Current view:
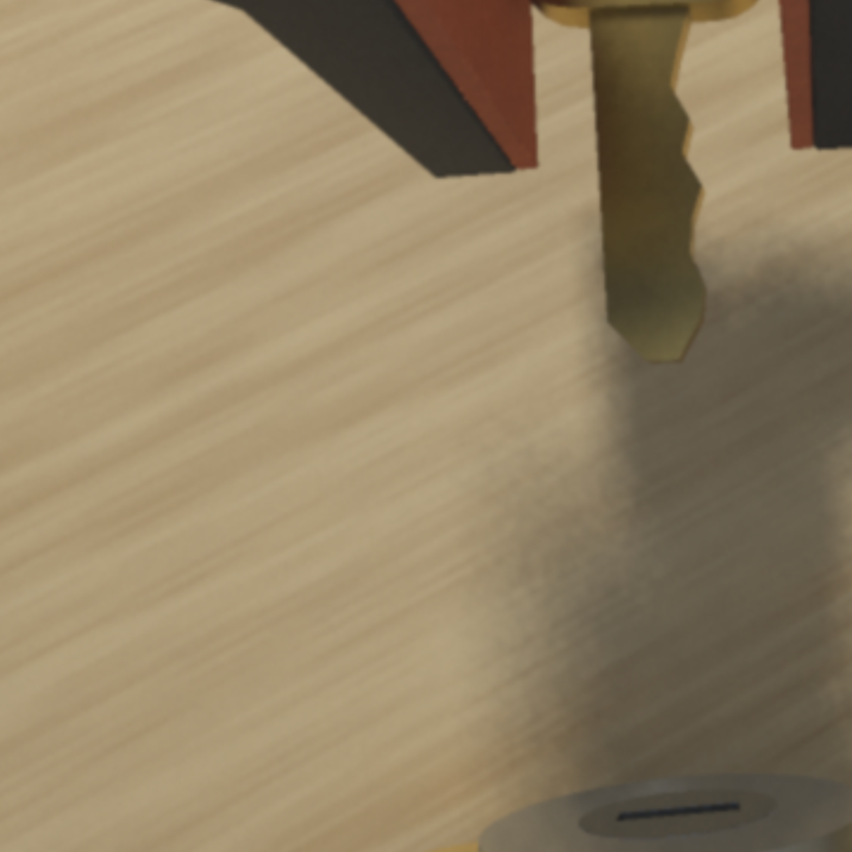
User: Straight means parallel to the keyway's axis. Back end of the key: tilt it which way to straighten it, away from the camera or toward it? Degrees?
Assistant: Away from the camera, 9°

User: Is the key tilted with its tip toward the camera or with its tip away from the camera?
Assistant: It's tilted 9° with its tip away from the camera.

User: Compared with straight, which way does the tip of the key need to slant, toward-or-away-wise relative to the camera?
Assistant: Toward the camera
